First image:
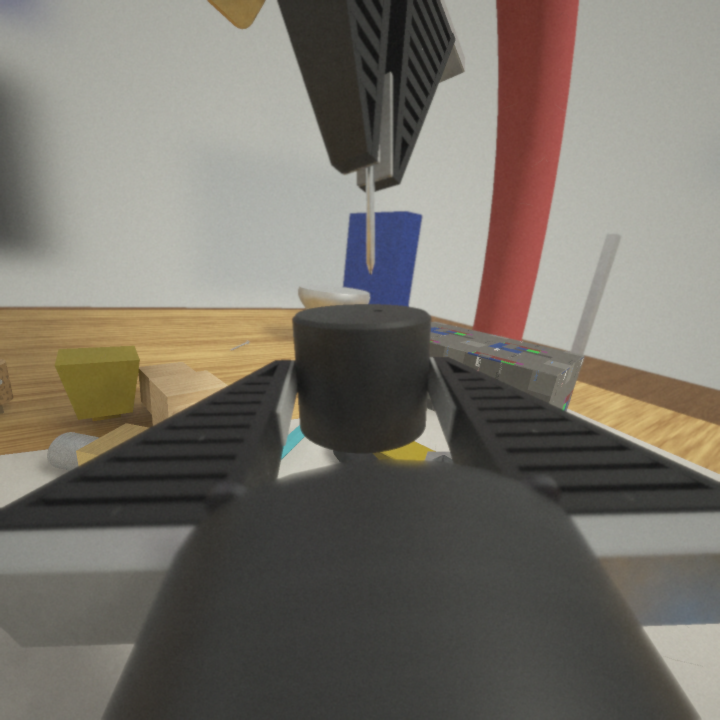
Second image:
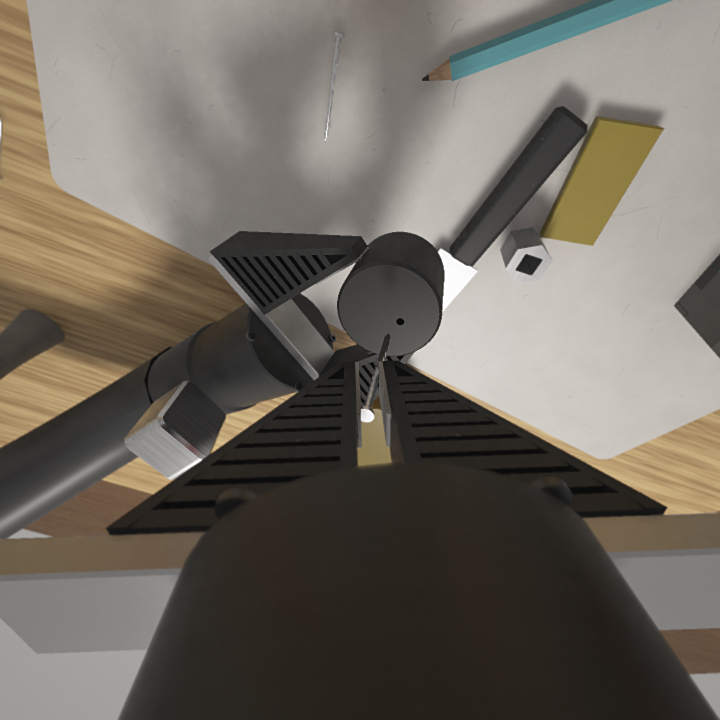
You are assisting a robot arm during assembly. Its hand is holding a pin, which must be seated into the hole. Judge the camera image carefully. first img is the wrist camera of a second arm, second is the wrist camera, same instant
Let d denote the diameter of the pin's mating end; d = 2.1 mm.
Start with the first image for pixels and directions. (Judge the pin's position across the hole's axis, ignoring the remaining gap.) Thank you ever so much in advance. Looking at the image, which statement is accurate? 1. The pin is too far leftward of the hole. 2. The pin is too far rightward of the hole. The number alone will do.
1
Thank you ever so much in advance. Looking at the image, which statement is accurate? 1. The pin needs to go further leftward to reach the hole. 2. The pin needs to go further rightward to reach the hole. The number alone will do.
2
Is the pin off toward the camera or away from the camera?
toward the camera
